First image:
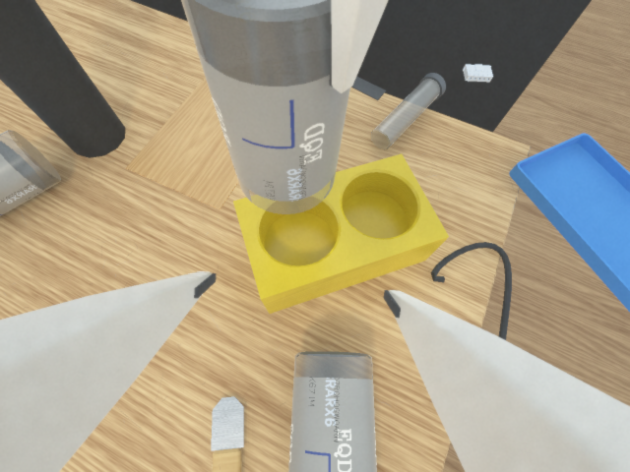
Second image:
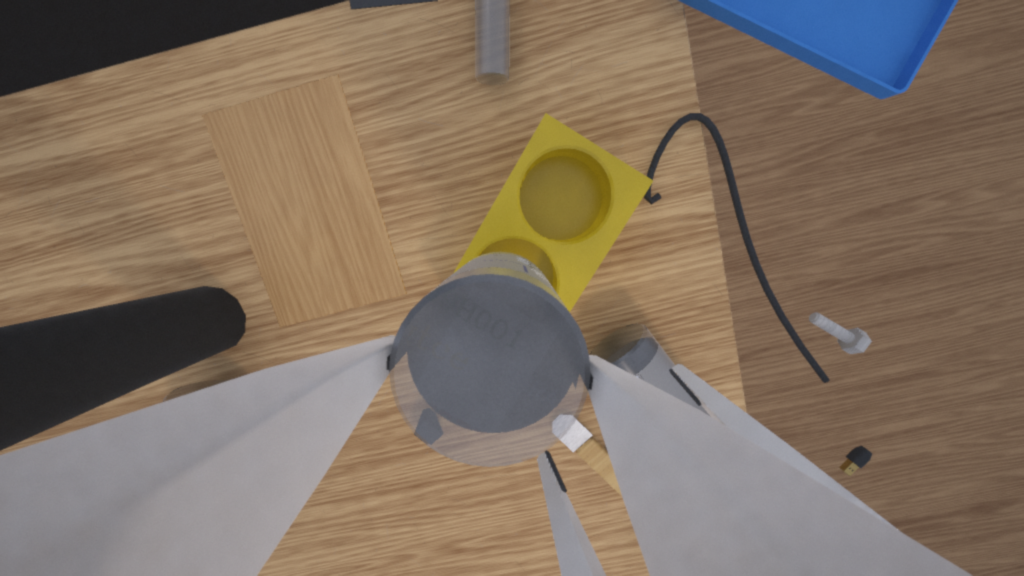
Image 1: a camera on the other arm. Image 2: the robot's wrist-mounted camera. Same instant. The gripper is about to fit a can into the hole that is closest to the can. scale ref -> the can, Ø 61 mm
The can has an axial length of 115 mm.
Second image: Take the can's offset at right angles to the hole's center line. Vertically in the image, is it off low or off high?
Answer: Low
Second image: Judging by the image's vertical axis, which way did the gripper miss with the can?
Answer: Down
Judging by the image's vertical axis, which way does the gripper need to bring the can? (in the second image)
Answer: Up
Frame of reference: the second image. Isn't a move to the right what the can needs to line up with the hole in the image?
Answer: Yes
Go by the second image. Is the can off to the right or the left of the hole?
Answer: It's off to the left.
